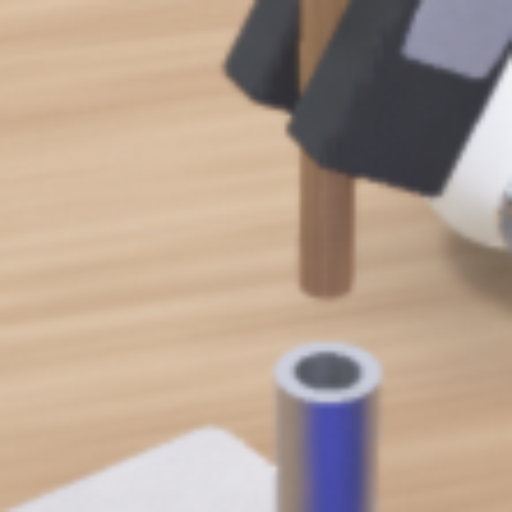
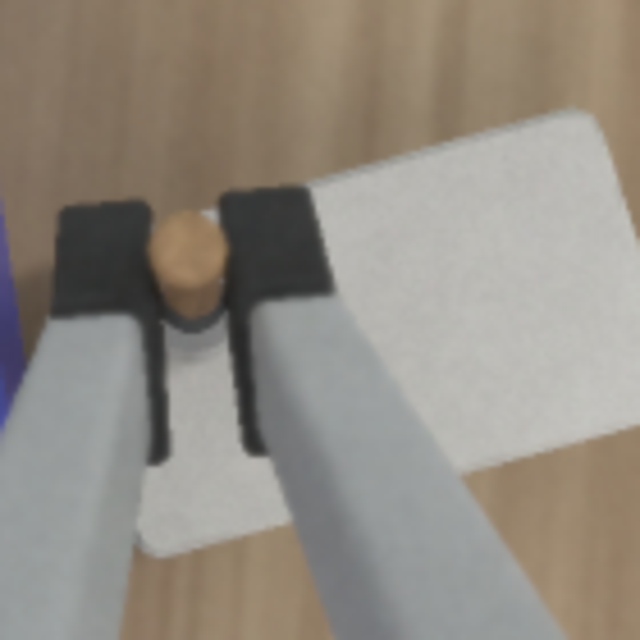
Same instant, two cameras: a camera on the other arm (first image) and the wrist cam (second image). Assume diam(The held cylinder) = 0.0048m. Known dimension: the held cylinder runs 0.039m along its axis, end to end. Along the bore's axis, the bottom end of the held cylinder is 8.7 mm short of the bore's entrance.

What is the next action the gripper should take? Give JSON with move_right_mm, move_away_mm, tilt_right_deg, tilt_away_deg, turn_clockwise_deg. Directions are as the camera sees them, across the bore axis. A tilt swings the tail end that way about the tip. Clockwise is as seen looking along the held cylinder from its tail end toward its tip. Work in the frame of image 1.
{"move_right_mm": 0.3, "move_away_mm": 0.0, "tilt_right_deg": 0, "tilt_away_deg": 0, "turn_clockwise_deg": 0}
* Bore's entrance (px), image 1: (327, 371)
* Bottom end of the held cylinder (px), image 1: (325, 288)
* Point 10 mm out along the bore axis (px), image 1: (329, 275)
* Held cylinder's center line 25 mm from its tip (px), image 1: (330, 31)
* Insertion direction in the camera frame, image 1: [0.00, 0.85, 0.52]
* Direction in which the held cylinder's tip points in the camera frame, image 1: [0.00, 0.85, 0.52]
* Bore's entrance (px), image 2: (191, 298)
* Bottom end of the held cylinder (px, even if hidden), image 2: (192, 288)
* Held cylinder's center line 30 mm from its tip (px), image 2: (188, 259)
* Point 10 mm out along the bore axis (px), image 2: (191, 290)
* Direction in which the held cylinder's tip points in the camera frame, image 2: [0.07, 0.14, 0.99]
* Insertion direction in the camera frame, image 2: [0.07, 0.14, 0.99]
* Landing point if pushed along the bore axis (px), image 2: (192, 295)
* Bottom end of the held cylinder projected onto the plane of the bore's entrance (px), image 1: (324, 371)
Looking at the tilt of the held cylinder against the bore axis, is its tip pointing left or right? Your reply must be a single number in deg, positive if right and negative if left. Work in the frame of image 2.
0
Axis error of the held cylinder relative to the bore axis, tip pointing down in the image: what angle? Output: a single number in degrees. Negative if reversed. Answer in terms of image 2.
0
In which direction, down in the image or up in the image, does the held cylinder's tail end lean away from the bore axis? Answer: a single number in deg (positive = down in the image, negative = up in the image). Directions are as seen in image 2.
0
